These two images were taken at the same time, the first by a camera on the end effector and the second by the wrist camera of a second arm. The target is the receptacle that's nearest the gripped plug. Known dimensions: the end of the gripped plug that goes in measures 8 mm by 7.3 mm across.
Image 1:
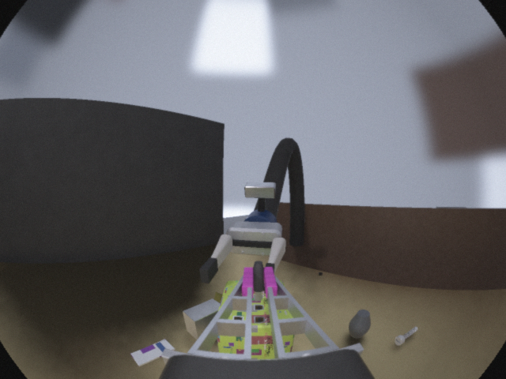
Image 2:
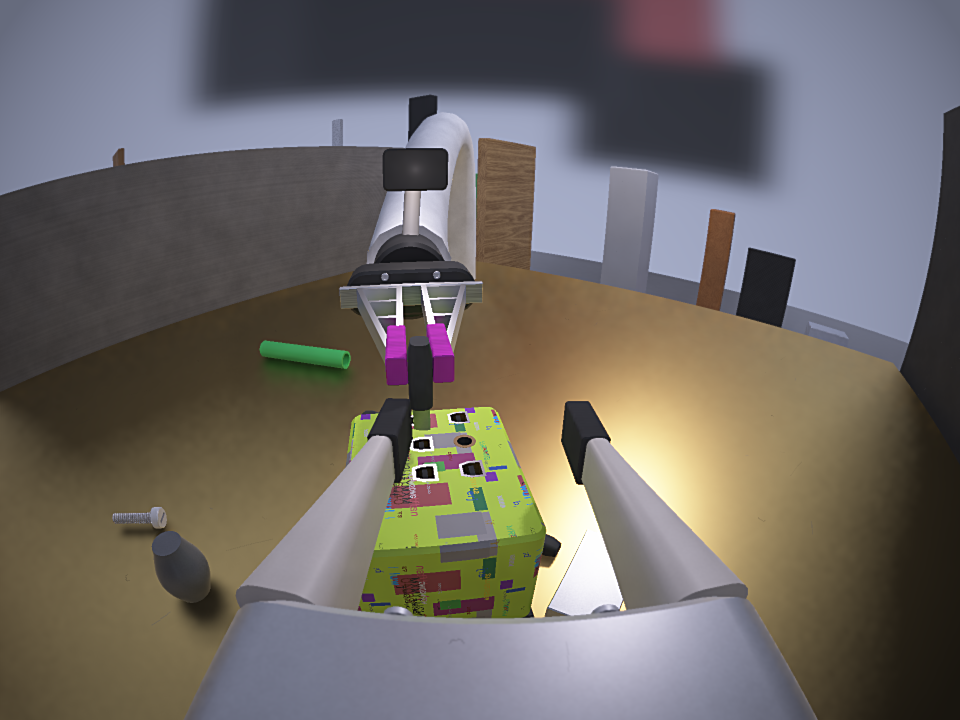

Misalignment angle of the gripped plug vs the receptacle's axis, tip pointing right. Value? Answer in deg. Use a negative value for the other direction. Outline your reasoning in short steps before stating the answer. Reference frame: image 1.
Tip at (258, 299)
30 mm back along its center line: (258, 273)
If it were straight, that would be at (258, 274)
The difference has a component of 0.4 px left
At about 1.03 px/mm, that's 0.4 / 1.03 = 0.4 mm
Its tail end leans asin(0.4 / 30) = 1° that way, so its tip points right
Answer: 1

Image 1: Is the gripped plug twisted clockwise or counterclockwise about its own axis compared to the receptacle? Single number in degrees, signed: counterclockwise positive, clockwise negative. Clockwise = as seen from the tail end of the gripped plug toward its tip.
0

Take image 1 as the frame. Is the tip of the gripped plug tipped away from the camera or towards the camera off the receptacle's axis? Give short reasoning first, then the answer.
If it were straight, the gripped plug would be seen about 56° from end-on
It's seen about 59° from end-on
Its tail end leans 59 - 56 = 3° away from the camera, so its tip points towards the camera
Answer: Towards

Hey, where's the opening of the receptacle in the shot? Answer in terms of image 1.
(258, 307)

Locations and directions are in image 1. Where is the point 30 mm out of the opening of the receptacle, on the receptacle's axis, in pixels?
(259, 283)

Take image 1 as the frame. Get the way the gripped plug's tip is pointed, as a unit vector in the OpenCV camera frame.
[0.01, 1.00, -0.06]

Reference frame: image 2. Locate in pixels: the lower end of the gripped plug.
(421, 425)

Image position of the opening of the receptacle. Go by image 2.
(421, 444)

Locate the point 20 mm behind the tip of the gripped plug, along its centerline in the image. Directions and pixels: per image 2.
(420, 387)

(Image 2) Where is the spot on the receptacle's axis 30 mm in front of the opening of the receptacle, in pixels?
(418, 387)

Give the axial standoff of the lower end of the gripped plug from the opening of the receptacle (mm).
10.7

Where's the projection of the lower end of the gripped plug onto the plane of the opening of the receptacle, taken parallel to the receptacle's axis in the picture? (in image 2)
(422, 444)

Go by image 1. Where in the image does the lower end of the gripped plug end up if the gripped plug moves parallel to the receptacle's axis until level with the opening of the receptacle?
(258, 307)

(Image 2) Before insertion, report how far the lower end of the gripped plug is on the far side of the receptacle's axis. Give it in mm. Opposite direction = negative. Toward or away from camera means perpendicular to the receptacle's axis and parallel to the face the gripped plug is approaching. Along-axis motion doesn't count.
-0.4
